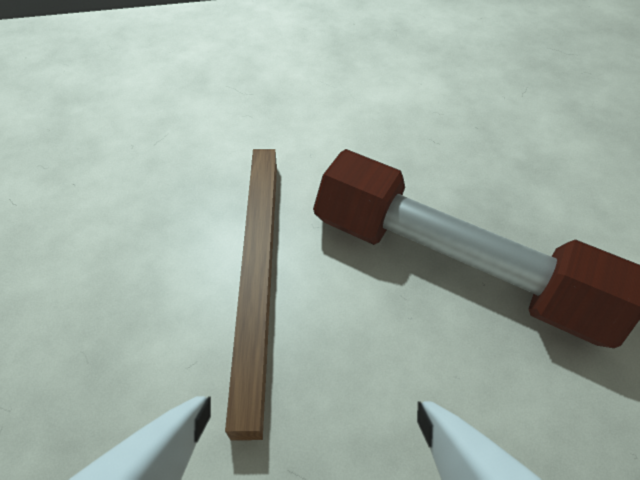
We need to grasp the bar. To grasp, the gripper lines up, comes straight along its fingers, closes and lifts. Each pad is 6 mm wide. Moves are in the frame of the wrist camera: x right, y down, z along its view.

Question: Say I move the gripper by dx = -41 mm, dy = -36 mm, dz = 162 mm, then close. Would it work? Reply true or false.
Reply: true
